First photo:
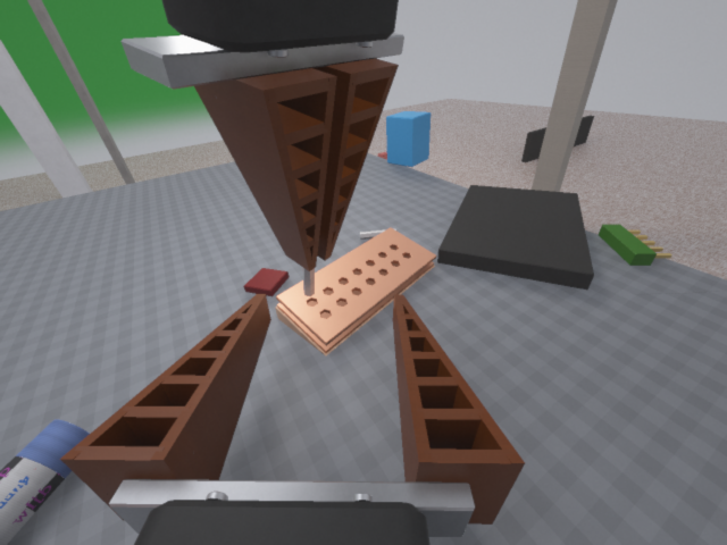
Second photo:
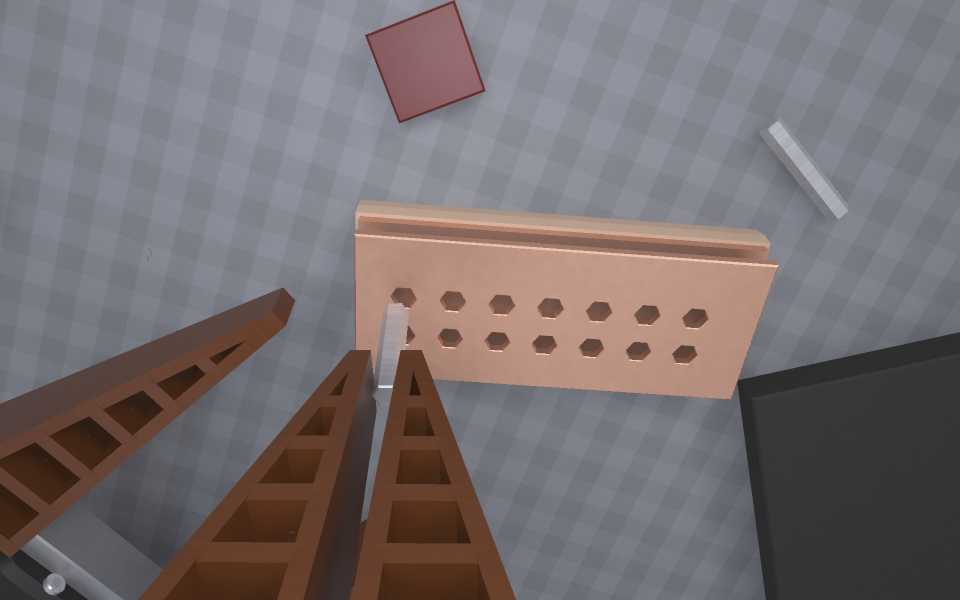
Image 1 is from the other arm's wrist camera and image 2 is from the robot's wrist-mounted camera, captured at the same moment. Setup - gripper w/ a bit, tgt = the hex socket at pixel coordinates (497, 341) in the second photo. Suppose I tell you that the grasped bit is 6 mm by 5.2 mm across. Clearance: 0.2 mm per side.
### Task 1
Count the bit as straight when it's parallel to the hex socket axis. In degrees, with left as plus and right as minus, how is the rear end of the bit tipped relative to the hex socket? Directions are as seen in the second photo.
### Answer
-2°
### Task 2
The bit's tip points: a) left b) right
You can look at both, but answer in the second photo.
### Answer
a
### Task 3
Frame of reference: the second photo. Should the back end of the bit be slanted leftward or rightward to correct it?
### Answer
It should be slanted leftward.
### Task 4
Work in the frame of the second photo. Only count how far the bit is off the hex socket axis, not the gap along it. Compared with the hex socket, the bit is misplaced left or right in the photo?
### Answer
Left
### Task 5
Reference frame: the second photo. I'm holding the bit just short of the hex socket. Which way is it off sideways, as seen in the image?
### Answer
Left.
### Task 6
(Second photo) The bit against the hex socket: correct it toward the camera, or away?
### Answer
away
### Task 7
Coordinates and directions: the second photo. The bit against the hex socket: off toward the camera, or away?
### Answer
toward the camera
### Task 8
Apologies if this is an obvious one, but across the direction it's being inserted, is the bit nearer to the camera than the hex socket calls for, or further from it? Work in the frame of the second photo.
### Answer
nearer
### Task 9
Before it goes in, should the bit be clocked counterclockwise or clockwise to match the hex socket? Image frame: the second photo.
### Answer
clockwise
